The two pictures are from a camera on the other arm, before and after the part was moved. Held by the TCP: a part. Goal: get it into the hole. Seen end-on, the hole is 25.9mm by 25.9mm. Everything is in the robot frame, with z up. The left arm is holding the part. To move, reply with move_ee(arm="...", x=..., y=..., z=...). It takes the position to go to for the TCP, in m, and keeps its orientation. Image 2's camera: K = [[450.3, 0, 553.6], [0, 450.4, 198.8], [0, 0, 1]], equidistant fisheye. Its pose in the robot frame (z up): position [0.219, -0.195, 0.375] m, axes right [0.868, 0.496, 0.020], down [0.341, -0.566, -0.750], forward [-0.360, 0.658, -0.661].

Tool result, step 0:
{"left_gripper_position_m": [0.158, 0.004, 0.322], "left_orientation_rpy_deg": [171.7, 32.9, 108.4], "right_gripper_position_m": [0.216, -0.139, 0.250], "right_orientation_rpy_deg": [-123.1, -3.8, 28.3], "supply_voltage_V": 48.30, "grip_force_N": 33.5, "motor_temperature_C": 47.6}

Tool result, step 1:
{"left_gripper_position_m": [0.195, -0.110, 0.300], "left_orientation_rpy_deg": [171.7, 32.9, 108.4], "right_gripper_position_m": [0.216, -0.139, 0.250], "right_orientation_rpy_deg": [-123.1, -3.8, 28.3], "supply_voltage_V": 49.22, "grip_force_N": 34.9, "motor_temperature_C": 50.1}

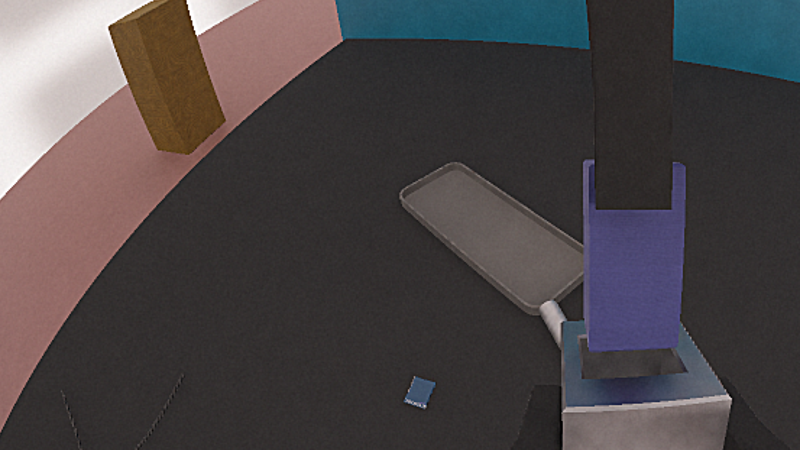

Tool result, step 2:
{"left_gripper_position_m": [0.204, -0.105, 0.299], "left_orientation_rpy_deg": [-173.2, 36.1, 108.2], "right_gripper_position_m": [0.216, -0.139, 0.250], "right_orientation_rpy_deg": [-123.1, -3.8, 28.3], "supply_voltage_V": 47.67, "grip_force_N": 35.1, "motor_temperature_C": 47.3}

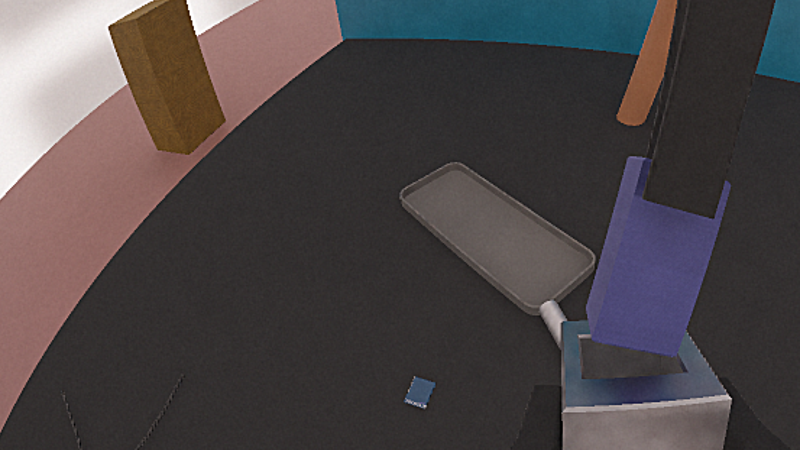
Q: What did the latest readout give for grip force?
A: 35.1 N
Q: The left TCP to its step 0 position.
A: move_ee(arm="left", x=0.158, y=0.004, z=0.322)
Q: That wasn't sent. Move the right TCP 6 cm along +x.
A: move_ee(arm="right", x=0.276, y=-0.139, z=0.250)
